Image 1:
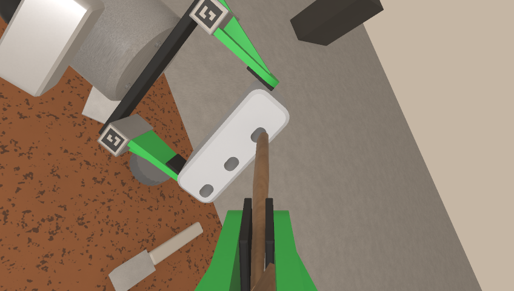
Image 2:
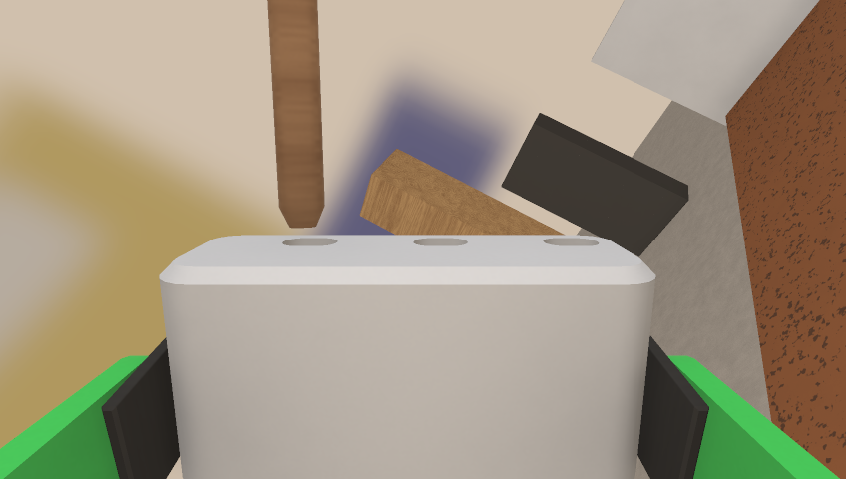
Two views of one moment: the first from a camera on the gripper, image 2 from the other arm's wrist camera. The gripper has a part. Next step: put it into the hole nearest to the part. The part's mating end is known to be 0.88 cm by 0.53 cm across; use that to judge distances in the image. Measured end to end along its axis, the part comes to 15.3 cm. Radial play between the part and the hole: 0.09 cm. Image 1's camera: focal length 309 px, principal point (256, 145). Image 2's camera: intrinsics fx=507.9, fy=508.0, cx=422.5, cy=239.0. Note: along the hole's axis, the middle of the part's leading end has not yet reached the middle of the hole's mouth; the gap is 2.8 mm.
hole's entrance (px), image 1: (258, 135)
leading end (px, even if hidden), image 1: (262, 136)
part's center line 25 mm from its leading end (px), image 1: (262, 152)
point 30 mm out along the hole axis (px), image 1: (257, 153)
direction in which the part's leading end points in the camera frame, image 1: [0.03, -0.35, 0.94]
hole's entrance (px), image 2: (310, 241)
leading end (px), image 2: (303, 226)
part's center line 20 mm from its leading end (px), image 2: (298, 122)
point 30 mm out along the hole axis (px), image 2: (302, 82)
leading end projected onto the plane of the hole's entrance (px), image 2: (303, 239)
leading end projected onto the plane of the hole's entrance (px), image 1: (262, 135)

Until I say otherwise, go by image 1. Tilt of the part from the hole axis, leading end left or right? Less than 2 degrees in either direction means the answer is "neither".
neither

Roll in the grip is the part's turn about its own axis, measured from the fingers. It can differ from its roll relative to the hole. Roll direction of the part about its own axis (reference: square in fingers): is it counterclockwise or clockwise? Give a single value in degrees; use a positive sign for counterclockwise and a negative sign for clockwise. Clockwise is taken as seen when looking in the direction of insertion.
-26

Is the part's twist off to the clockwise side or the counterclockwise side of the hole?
counterclockwise

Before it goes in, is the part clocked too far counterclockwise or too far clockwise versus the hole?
counterclockwise

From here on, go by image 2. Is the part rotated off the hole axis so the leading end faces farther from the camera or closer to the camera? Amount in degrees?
0 degrees
